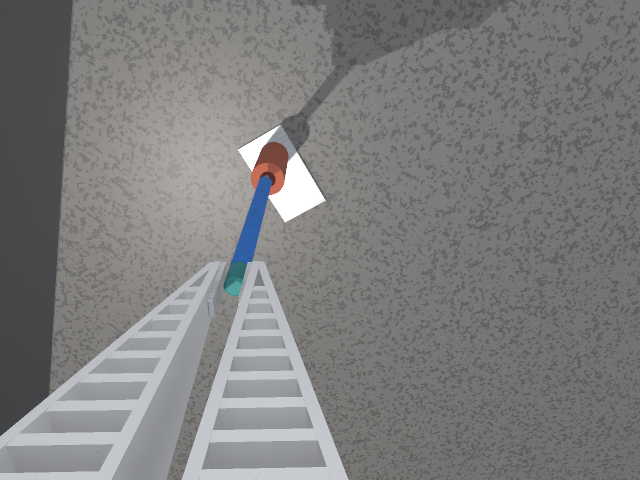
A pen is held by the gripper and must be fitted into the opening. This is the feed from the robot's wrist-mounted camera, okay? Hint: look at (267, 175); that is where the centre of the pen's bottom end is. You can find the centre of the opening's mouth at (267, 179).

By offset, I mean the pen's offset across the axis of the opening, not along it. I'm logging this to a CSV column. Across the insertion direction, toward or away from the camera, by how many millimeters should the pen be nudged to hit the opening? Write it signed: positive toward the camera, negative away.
-3

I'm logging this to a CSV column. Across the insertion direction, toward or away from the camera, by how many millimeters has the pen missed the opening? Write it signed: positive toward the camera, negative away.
3

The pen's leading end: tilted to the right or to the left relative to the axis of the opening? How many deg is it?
0.0°
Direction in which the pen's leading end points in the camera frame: [-0.02, -0.42, 0.91]
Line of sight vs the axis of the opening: 18.2°
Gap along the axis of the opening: 2 mm
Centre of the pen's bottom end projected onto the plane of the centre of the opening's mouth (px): (267, 174)
